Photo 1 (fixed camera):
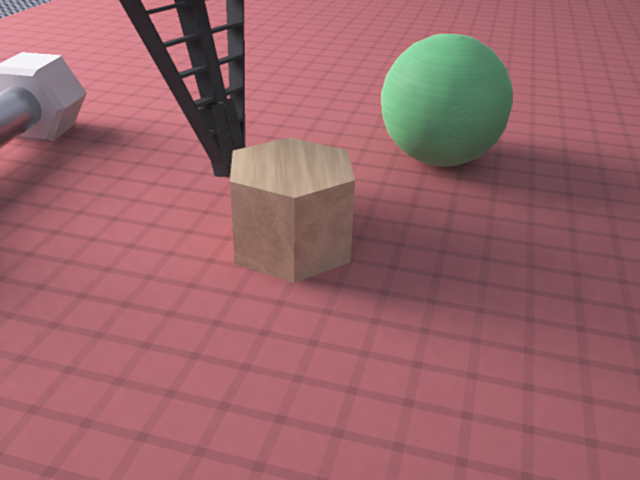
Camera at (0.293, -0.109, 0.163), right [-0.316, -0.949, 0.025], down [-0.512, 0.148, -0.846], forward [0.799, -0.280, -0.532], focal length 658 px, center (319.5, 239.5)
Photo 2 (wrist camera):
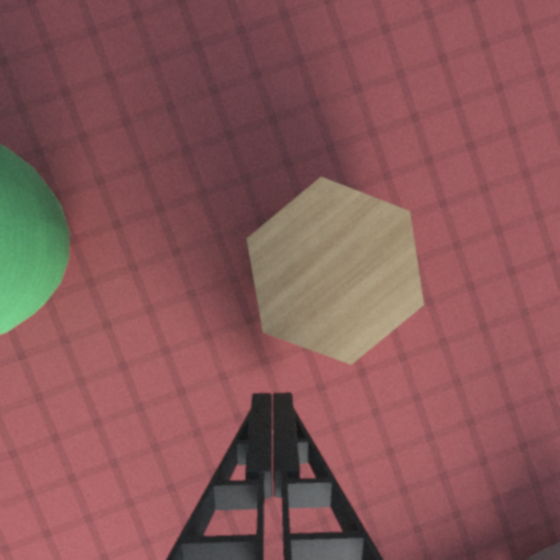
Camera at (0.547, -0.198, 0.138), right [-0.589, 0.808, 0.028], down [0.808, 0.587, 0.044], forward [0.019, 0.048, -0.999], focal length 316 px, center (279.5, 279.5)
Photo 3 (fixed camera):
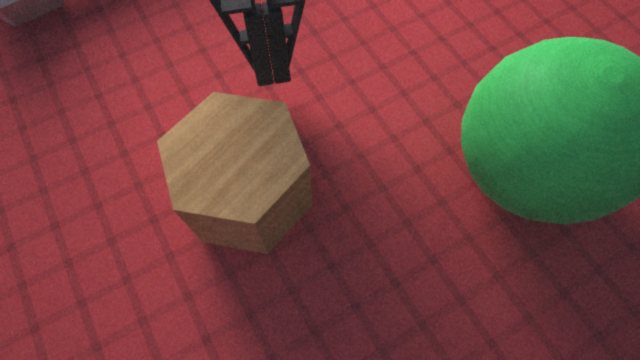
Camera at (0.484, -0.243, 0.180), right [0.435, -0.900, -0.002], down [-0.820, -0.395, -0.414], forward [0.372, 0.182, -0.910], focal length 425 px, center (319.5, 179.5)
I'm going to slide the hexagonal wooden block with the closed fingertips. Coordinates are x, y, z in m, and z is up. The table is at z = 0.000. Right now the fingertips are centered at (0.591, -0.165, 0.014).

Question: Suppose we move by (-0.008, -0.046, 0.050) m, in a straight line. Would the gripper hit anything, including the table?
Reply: No

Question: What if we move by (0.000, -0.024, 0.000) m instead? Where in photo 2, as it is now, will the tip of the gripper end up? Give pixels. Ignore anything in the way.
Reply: (222, 369)

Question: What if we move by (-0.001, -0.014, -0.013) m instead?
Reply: (247, 370)
